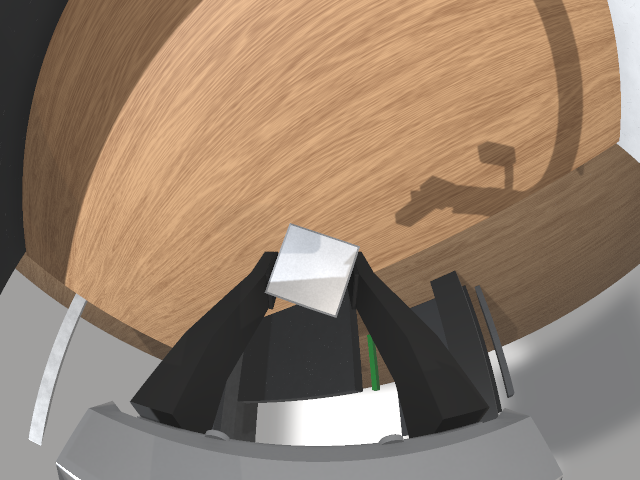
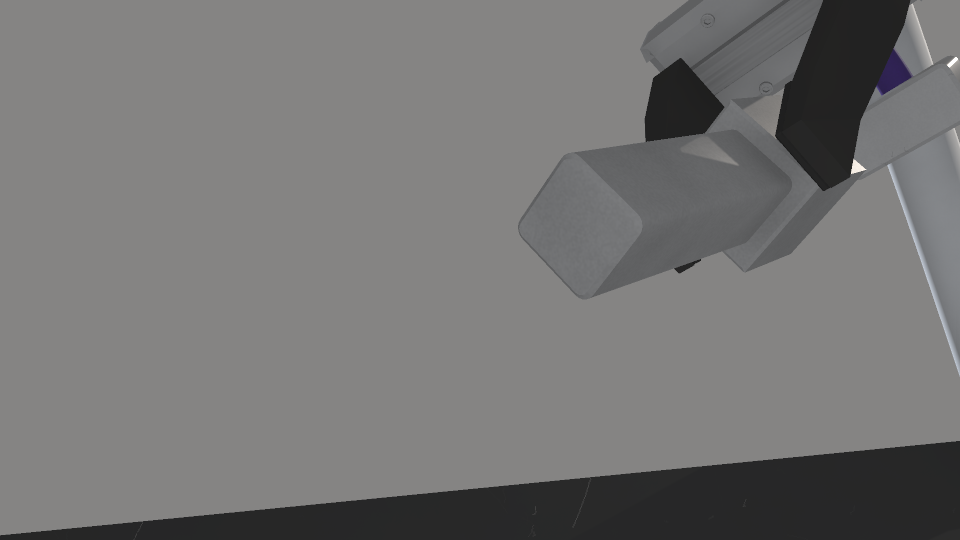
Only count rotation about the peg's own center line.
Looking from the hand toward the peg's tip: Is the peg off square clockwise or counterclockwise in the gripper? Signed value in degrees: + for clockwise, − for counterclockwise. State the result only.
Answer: 19
